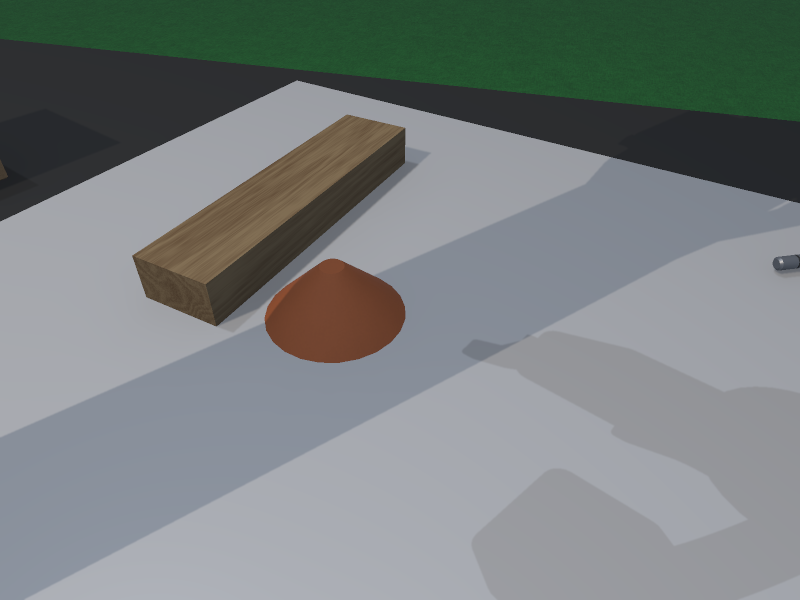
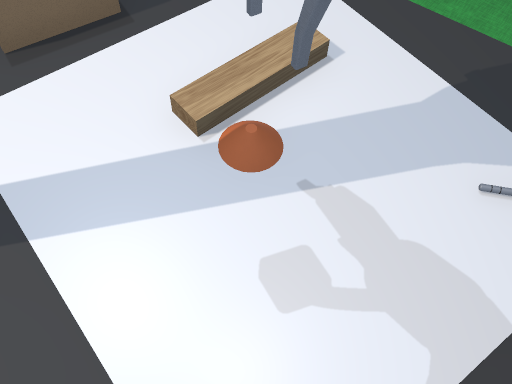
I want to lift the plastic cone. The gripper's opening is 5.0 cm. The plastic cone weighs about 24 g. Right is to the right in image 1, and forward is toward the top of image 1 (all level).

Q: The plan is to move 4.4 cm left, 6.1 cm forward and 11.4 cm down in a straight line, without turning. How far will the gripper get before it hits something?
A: All the way
